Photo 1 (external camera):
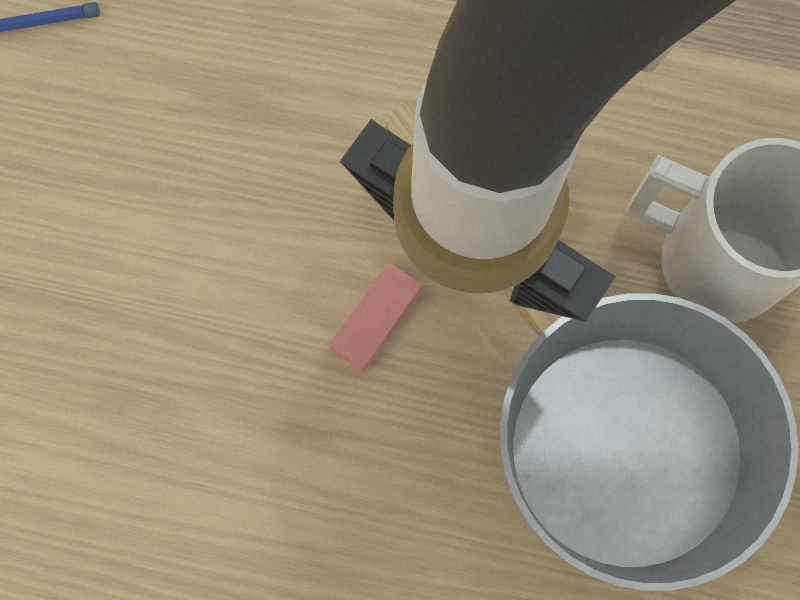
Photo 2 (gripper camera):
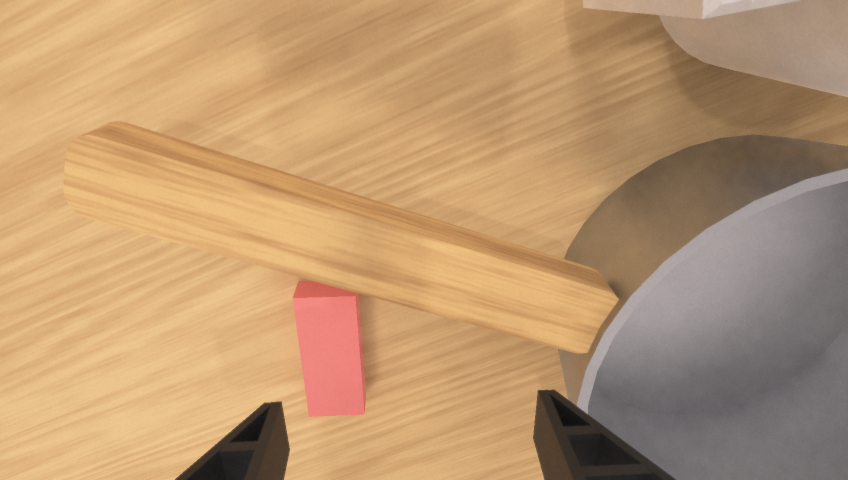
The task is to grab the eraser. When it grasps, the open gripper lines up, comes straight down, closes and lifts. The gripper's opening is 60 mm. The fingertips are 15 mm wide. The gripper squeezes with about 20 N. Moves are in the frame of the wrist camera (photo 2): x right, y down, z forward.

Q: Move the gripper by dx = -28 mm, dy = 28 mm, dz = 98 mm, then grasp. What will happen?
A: It's held firmly, and lifts cleanly.

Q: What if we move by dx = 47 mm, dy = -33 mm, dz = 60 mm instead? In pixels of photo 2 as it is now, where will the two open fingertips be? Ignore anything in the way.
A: (463, 272) and (631, 266)

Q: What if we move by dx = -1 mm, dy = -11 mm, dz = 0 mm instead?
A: (283, 381) and (532, 370)
